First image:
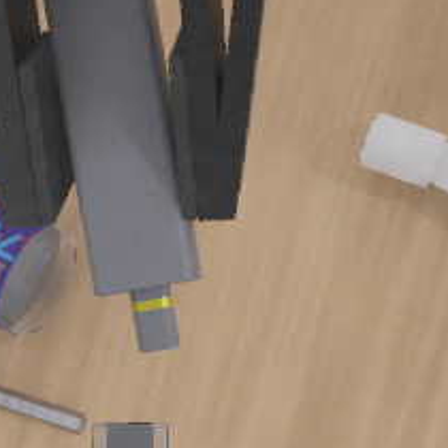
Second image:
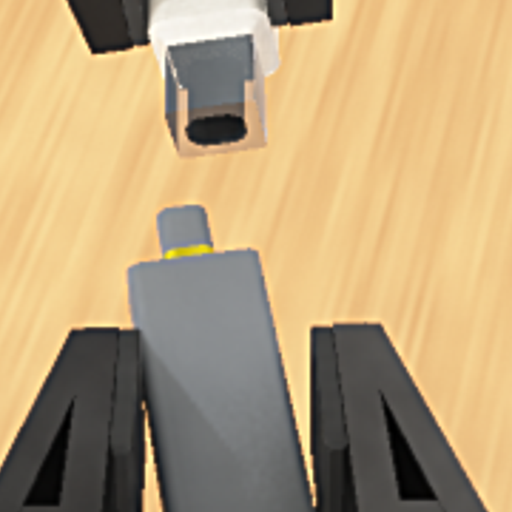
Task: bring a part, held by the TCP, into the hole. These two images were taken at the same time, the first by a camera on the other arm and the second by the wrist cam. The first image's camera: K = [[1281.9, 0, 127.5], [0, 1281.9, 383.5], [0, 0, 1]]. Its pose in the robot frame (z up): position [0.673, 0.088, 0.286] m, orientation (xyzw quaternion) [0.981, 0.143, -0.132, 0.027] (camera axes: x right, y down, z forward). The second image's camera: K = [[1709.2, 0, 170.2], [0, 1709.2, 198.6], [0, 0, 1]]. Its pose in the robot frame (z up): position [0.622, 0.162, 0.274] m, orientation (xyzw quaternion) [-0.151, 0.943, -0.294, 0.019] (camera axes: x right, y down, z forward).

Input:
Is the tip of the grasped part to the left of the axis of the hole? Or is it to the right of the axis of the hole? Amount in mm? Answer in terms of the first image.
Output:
right, 4 mm
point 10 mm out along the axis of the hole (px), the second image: (218, 219)
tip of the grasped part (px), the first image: (160, 350)
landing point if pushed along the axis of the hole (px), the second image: (180, 144)
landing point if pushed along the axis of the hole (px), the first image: (161, 422)
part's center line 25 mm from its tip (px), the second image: (227, 461)
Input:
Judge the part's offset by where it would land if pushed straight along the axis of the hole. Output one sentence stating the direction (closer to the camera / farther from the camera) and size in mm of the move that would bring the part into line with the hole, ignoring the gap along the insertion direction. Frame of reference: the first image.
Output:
Move it 1 mm closer to the camera.
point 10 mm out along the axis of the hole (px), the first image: (127, 334)
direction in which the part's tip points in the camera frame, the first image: [0.17, 0.98, 0.04]
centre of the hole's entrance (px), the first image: (129, 424)
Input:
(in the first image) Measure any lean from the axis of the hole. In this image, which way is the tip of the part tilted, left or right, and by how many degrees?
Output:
Right, 8.7 degrees
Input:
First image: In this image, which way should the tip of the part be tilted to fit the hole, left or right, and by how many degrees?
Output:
Left, 8.7 degrees
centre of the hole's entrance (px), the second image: (216, 130)
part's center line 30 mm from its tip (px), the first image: (114, 83)
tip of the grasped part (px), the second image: (181, 216)
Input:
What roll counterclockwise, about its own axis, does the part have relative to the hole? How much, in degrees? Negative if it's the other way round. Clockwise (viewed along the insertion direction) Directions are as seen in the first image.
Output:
-11.3
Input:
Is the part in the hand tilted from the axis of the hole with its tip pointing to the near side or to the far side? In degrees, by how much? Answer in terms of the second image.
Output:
far side, 1.5°
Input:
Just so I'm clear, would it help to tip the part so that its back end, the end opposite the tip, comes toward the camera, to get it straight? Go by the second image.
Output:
No
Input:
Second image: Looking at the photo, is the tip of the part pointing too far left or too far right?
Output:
It's pointing too far left.
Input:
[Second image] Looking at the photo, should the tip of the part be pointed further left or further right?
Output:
It should be pointed further right.
